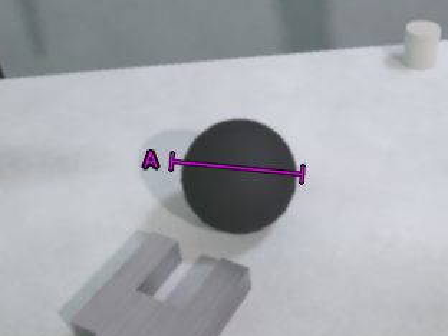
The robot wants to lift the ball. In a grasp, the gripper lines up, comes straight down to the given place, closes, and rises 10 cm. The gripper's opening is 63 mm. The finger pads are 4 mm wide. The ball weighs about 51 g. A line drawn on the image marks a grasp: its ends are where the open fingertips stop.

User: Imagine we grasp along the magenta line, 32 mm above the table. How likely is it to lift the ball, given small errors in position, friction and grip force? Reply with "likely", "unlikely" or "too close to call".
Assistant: likely
